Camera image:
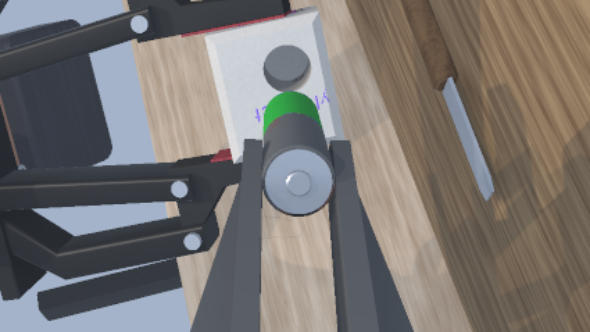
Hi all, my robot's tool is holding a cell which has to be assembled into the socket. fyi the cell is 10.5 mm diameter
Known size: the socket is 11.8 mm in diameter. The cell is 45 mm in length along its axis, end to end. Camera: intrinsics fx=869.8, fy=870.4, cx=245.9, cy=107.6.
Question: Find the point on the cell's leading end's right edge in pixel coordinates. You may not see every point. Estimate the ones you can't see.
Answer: (317, 118)
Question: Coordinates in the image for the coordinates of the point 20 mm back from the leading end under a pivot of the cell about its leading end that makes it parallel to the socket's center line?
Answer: (294, 142)
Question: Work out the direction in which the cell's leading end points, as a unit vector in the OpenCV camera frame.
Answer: [0.03, -0.19, 0.98]
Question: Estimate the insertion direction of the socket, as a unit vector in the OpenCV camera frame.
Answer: [0.03, -0.19, 0.98]
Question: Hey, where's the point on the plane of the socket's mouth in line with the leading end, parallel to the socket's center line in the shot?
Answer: (286, 77)
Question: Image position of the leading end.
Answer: (291, 117)
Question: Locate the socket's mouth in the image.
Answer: (287, 68)
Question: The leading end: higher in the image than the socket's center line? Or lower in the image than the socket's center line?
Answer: lower
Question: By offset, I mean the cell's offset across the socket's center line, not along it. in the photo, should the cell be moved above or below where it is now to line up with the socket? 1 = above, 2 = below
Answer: 1
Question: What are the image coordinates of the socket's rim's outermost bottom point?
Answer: (287, 92)
